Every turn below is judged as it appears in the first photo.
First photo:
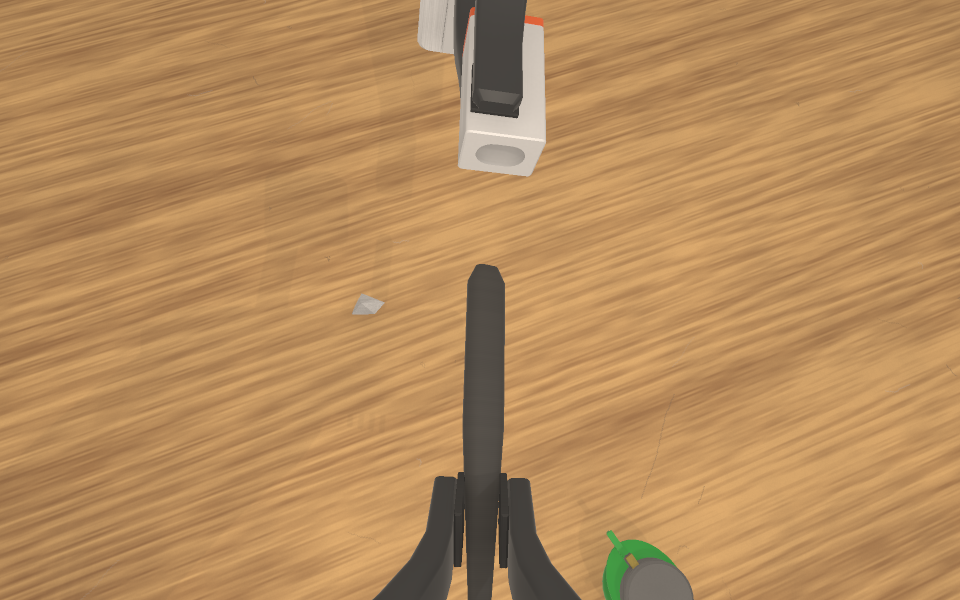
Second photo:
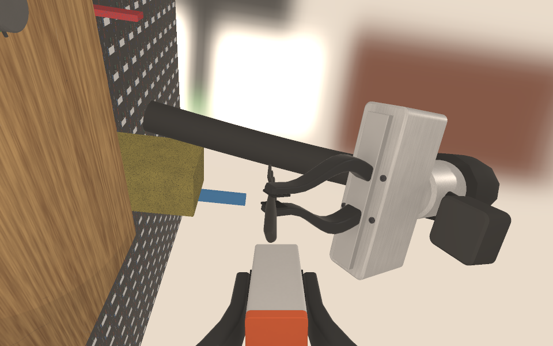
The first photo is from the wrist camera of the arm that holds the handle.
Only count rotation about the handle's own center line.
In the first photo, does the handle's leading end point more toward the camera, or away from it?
Away
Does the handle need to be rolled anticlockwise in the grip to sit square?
Yes
